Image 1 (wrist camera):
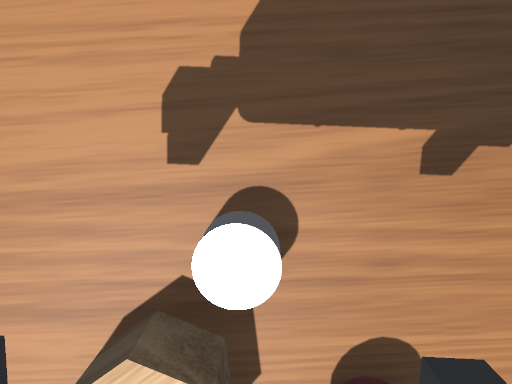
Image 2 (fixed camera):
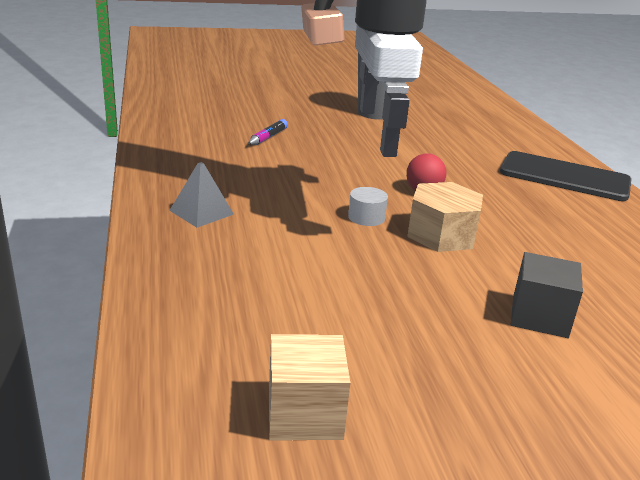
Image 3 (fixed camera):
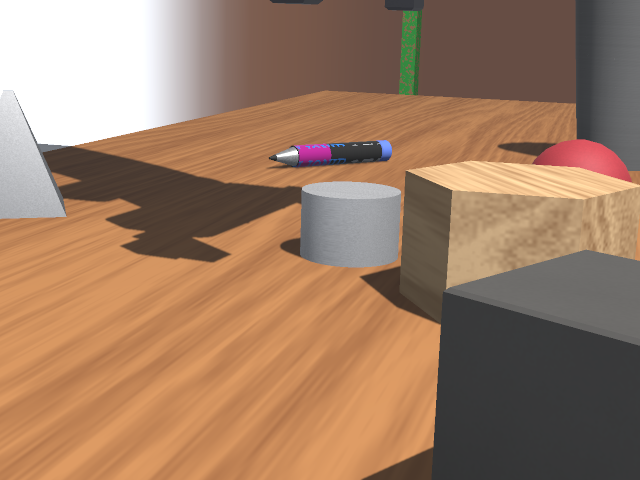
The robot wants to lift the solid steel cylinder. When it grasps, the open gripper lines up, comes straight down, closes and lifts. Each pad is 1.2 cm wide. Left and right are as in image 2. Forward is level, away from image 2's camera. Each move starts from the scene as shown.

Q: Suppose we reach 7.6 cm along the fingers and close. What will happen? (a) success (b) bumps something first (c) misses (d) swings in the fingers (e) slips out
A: a

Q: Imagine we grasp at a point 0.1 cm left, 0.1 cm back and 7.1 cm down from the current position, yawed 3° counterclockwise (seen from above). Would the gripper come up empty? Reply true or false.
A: false

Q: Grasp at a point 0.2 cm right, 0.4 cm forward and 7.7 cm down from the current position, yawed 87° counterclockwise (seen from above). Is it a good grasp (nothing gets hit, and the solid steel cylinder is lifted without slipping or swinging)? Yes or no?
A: No
